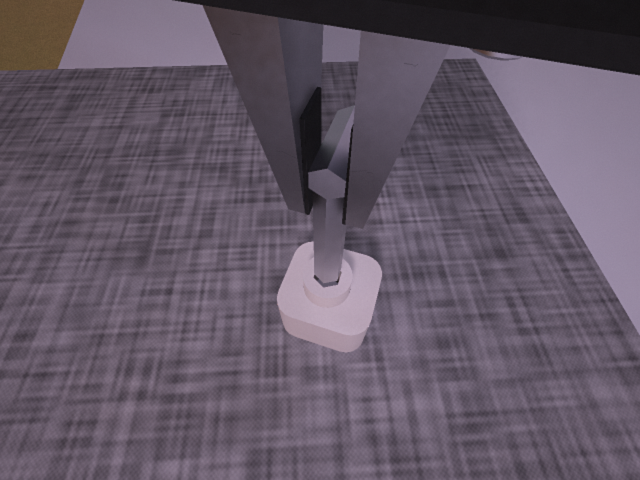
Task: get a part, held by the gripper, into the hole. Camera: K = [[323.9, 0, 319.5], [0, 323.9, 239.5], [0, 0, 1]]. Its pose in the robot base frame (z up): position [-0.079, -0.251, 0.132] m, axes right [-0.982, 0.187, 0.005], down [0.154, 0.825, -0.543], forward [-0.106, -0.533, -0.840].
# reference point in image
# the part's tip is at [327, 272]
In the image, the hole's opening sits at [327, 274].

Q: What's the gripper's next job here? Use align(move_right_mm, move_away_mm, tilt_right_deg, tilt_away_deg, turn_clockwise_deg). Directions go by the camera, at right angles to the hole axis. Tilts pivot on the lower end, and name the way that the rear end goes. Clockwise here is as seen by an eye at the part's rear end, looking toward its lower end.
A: align(0.0, 0.1, 0, 0, 0)
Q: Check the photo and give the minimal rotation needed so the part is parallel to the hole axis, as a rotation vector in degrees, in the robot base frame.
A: [0, 0, 0]
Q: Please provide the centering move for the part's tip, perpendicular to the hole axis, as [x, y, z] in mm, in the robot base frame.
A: [-0.1, -0.1, 0.0]
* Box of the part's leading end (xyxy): [316, 262, 338, 282]
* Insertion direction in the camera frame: [0.00, 0.54, 0.84]
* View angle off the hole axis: 27°
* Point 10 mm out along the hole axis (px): [328, 260]
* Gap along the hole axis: 2.3 mm
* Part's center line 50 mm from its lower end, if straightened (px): [333, 162]
